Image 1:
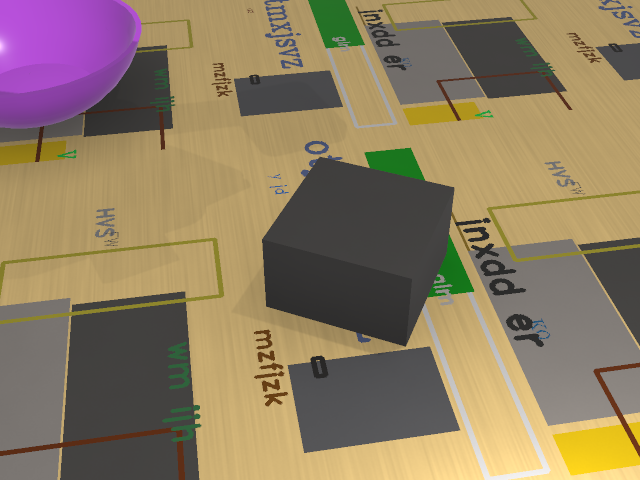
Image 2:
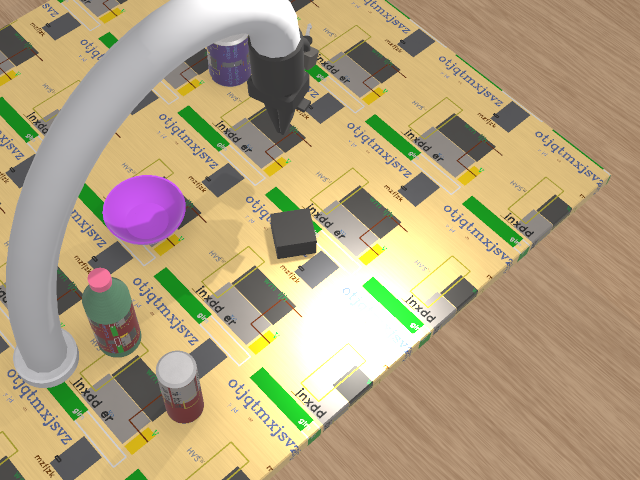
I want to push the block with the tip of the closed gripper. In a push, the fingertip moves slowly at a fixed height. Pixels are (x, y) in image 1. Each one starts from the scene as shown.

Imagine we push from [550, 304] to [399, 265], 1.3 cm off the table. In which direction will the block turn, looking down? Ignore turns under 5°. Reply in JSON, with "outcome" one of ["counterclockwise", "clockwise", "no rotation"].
{"outcome": "no rotation"}

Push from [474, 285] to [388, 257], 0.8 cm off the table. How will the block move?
It slides, and turns counterclockwise by about 25° (seen from above).

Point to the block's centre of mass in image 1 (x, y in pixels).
[360, 246]

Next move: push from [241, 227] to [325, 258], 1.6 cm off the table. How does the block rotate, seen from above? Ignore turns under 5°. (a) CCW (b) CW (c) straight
a

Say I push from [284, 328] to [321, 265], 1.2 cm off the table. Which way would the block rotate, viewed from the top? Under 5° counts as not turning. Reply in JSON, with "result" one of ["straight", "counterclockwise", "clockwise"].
{"result": "clockwise"}

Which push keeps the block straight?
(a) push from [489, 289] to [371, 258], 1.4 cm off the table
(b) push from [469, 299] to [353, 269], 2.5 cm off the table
(a)

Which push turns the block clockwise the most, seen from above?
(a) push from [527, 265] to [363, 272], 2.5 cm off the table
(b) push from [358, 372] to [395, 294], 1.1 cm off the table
(a)
